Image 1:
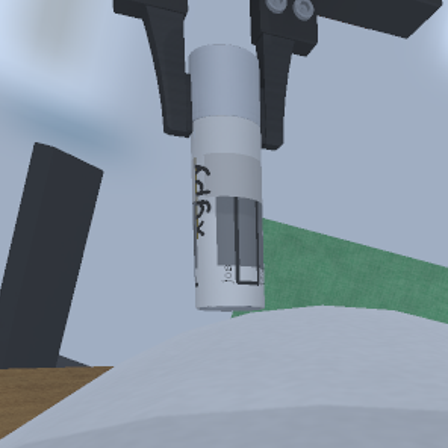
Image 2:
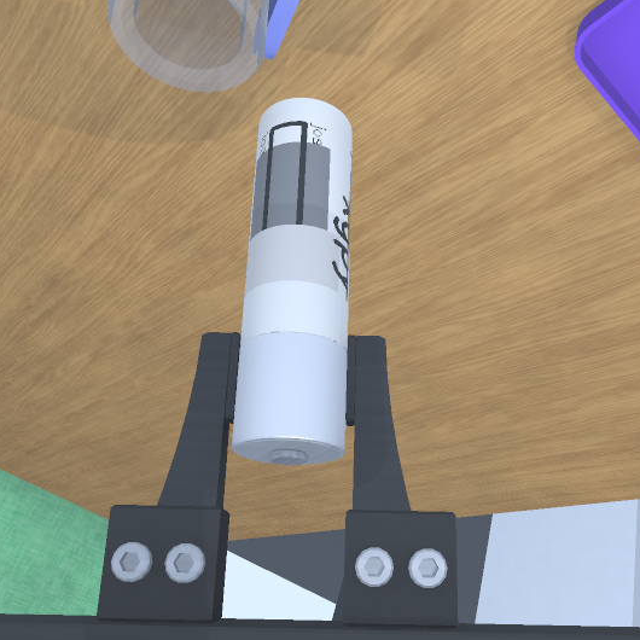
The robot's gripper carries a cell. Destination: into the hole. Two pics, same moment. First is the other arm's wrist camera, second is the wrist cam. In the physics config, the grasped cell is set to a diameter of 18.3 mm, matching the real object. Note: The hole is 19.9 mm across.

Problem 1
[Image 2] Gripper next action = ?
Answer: Move the cell 23.4 mm to the left and 8.0 mm toward the viewer. Then slide it straight in.
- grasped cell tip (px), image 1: x=230, y=309
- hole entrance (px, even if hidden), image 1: x=323, y=347
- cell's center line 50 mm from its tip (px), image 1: x=225, y=119
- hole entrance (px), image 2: x=188, y=34
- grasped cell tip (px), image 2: x=305, y=130
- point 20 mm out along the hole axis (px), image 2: x=176, y=120
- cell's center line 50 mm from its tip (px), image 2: x=293, y=367
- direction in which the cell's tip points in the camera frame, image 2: [0.01, -0.94, 0.35]
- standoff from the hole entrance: 10.5 mm
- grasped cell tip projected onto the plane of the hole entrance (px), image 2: x=308, y=89
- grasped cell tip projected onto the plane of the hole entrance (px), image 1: x=231, y=348
